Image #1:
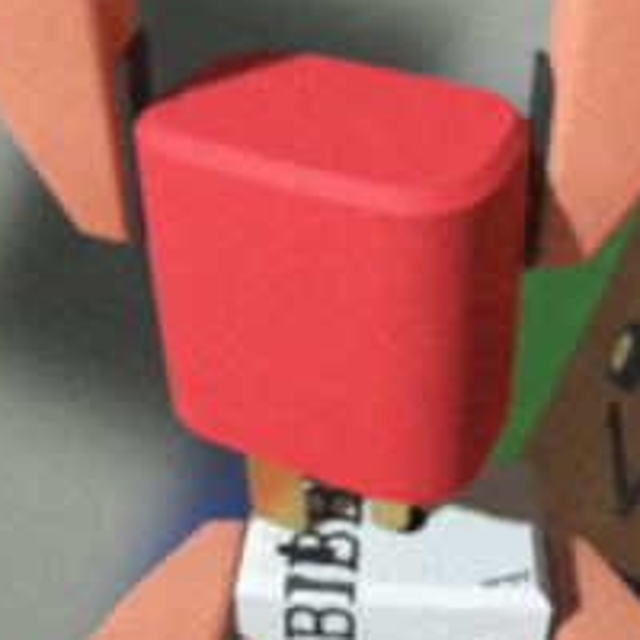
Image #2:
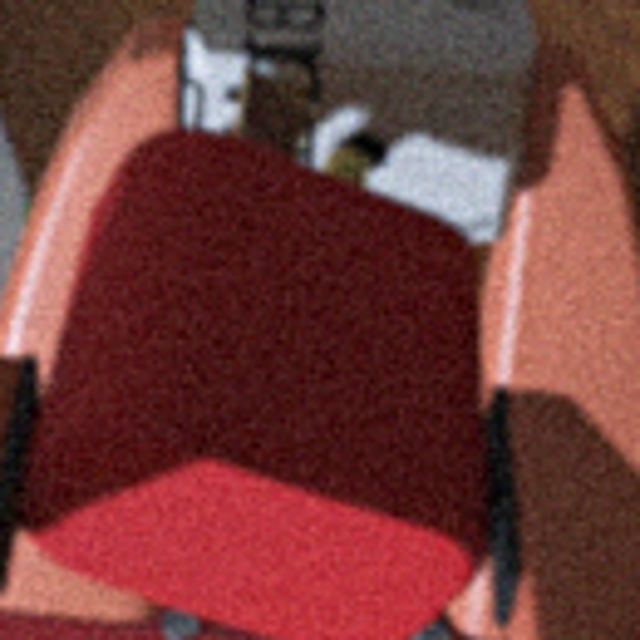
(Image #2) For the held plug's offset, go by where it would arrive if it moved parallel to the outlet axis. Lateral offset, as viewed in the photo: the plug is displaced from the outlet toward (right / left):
Left
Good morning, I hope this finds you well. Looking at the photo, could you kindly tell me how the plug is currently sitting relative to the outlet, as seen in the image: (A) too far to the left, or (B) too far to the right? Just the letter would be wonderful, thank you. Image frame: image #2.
A
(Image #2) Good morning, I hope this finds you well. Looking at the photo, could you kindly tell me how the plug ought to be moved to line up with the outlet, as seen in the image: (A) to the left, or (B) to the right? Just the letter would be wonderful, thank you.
B
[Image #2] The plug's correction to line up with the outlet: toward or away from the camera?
Away
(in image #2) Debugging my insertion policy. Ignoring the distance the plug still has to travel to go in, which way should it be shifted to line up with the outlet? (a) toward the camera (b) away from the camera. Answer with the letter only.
b
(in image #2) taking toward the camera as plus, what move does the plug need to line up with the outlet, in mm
-1 mm
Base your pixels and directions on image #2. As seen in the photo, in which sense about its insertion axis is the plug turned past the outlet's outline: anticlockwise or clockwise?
clockwise
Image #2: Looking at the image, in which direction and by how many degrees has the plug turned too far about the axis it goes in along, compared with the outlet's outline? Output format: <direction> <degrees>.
clockwise 22
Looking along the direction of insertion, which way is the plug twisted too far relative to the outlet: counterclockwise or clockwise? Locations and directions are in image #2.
clockwise
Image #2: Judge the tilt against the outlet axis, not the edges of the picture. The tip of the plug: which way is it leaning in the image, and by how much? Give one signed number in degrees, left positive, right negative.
-2°
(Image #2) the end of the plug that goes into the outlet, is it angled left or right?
right
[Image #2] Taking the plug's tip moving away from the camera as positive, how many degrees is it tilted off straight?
-4°
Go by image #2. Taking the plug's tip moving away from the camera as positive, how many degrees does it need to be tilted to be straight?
4°
